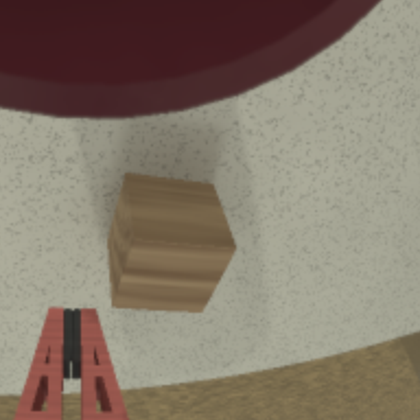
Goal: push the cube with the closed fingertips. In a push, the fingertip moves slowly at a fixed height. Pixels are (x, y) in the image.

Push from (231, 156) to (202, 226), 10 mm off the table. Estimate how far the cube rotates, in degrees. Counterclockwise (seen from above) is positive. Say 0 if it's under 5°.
-29
